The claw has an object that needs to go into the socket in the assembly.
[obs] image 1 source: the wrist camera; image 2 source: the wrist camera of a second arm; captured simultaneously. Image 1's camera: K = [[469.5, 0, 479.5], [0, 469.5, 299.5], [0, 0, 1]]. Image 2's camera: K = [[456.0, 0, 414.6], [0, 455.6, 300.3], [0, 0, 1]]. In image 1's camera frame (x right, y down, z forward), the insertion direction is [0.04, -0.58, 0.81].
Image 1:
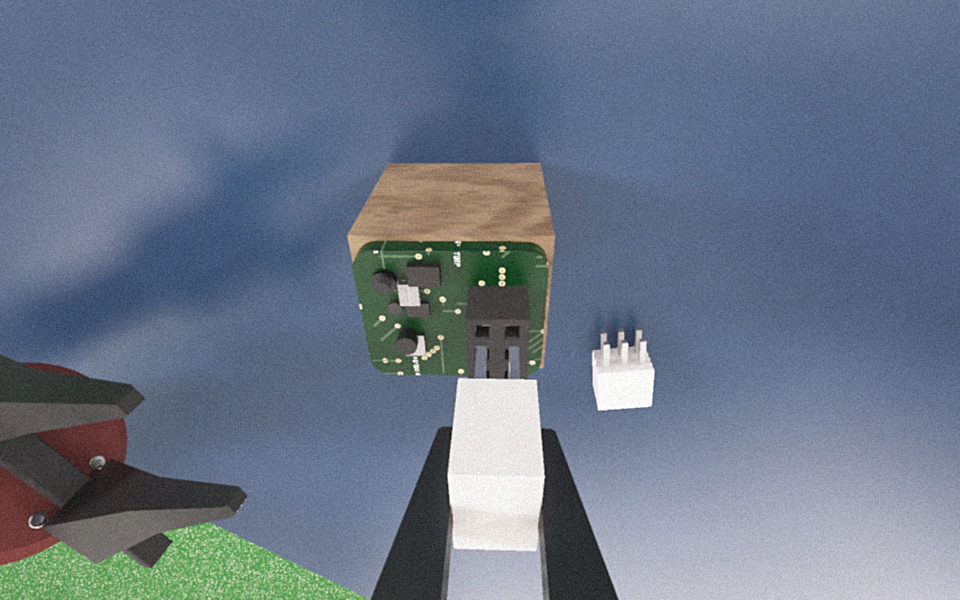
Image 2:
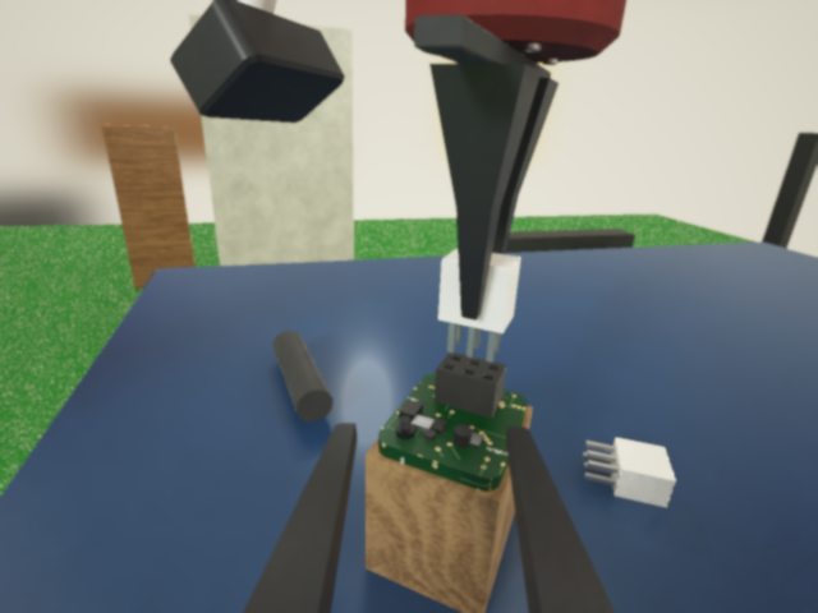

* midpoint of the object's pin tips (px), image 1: (497, 373)
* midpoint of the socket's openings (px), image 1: (497, 355)
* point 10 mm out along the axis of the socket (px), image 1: (497, 382)
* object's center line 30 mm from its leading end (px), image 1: (496, 475)
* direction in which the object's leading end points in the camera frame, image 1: [0.04, -0.57, 0.82]
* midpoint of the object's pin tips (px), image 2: (473, 351)
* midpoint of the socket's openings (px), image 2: (471, 366)
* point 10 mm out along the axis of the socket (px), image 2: (474, 344)
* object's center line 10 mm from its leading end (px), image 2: (475, 328)
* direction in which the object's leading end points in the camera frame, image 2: [-0.04, 0.92, 0.38]
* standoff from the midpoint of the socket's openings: 7.0 mm
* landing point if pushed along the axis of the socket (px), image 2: (471, 366)
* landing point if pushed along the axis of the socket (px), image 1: (497, 355)
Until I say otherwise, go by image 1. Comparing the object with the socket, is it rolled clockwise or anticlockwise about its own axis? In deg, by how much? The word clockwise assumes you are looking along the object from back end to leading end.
0°
